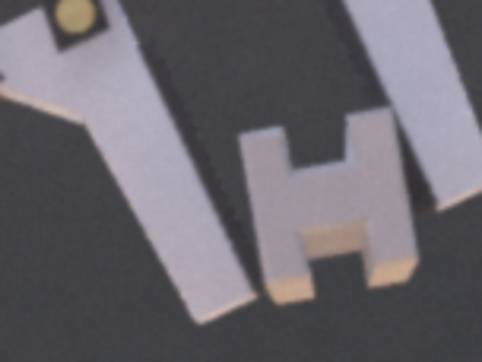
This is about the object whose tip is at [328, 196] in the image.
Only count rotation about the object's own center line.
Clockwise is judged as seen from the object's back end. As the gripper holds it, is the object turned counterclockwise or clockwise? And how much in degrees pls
Counterclockwise, 15°
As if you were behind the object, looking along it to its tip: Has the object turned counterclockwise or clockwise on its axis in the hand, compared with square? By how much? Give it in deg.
Counterclockwise, 15°
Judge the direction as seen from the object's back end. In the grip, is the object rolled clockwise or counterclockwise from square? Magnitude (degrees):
Counterclockwise, 15°
